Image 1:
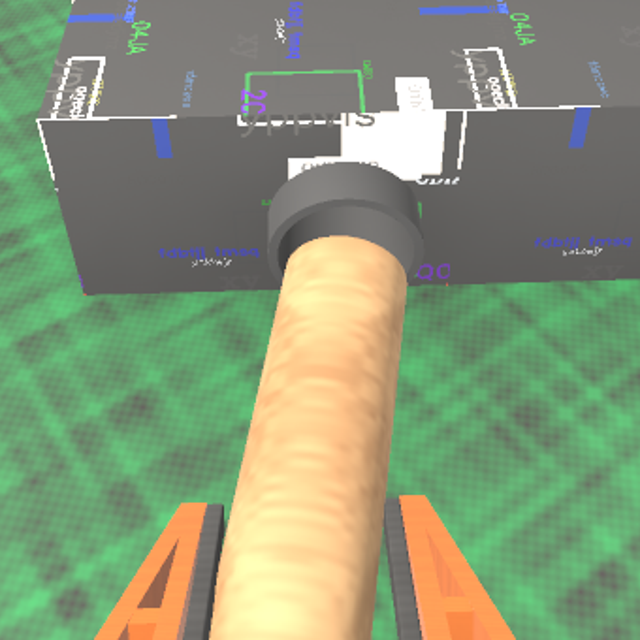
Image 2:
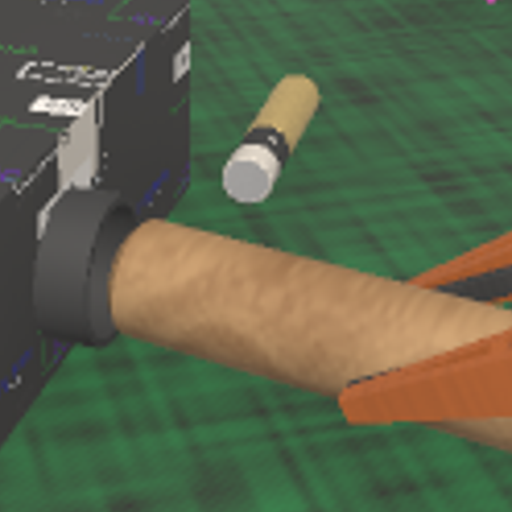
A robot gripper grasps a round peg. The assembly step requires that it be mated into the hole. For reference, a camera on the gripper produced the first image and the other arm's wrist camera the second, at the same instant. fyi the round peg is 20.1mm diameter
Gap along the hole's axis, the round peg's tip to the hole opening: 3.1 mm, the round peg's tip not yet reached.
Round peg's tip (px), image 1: [347, 269]
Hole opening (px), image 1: [346, 255]
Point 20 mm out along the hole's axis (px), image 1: [351, 351]
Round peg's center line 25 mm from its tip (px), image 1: [327, 395]
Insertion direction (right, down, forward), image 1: [-0.04, -0.67, 0.74]
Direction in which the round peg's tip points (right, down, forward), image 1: [0.13, -0.67, 0.73]
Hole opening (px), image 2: [113, 272]
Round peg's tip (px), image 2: [131, 274]
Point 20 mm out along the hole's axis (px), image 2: [227, 291]
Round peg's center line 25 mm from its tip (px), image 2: [267, 312]
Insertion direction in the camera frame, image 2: [-0.92, -0.19, 0.35]
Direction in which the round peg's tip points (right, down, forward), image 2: [-0.84, -0.28, 0.46]
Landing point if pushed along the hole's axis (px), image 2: [114, 271]
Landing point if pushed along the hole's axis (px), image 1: [346, 255]

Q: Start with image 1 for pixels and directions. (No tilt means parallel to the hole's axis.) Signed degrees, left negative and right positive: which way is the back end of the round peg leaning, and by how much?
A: -9°

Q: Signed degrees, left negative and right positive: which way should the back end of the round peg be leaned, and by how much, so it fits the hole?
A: +9°

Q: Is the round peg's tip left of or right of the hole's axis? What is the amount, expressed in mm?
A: 0 mm

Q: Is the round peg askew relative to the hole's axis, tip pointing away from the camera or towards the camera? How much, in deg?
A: 0°
